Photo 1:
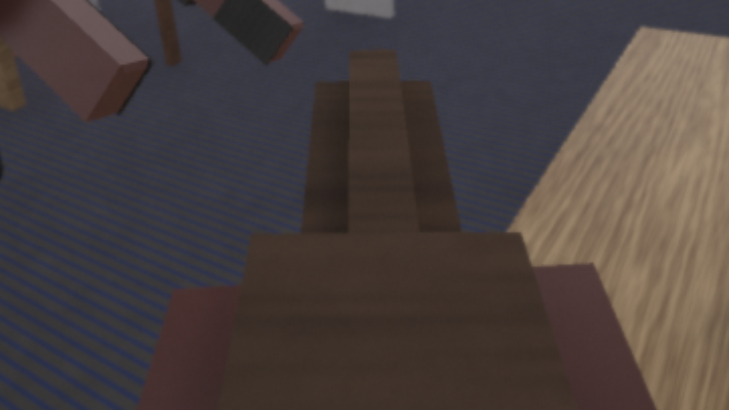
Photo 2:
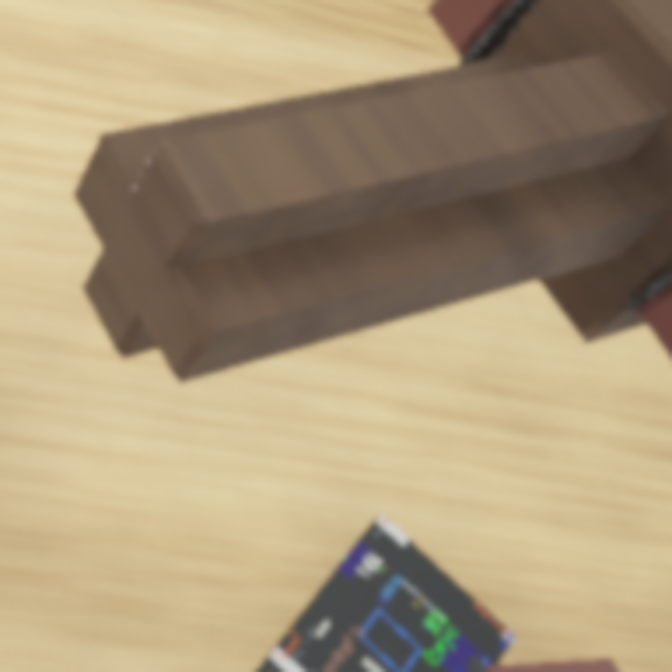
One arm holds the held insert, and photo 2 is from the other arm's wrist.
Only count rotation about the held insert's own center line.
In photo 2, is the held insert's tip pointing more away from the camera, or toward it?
Toward
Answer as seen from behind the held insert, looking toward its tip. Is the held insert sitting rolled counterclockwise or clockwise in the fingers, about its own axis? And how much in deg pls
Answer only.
4° clockwise
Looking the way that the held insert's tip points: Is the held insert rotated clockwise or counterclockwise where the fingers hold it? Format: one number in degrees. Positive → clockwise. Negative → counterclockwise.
4
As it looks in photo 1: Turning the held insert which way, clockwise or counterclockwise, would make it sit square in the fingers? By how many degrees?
4° counterclockwise
